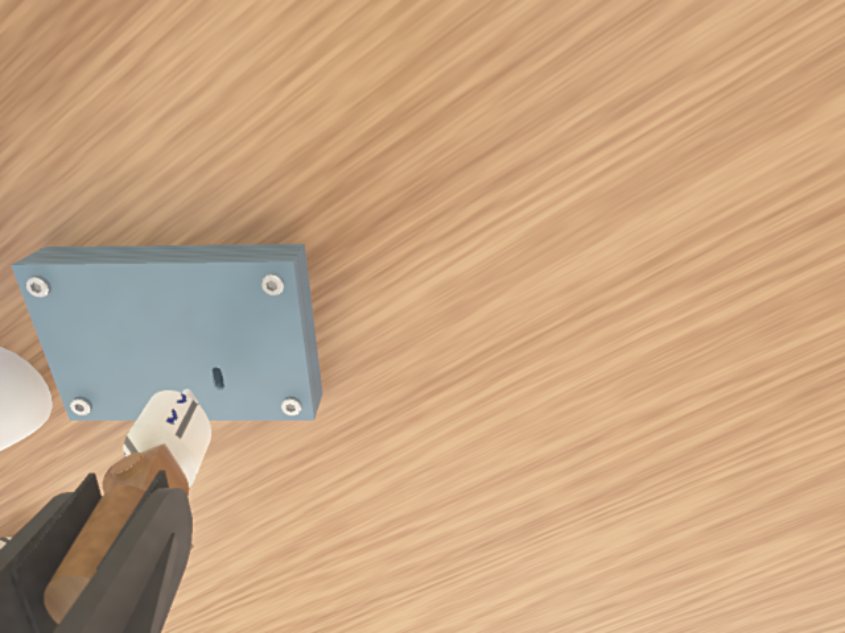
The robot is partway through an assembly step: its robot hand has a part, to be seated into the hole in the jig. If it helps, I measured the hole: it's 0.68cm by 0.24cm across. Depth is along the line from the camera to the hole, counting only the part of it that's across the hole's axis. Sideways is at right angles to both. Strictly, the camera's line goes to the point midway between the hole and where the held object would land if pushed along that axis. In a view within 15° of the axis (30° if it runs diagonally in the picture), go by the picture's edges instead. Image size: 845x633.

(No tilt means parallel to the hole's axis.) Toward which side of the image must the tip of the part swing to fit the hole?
Right
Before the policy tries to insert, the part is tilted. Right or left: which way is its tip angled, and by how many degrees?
Left, 4 degrees
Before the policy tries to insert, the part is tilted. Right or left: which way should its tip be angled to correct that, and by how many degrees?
Right, 4 degrees
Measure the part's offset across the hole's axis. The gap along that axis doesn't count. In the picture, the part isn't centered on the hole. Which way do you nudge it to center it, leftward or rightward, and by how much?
Rightward, 2.6 mm
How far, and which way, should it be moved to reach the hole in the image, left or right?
2.6 mm right
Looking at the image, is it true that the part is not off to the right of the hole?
Yes
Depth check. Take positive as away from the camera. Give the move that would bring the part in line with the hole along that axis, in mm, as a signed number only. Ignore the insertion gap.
-1.9
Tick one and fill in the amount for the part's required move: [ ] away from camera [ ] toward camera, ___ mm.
Toward camera, 1.9 mm
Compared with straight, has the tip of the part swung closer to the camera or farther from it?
farther
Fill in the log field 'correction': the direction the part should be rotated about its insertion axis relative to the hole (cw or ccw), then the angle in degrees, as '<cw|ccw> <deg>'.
cw 18
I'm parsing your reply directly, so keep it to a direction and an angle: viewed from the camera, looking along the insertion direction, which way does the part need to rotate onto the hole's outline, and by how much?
clockwise 18°
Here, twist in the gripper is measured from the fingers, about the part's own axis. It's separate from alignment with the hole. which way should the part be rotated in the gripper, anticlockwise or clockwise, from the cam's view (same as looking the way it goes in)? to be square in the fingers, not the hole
clockwise
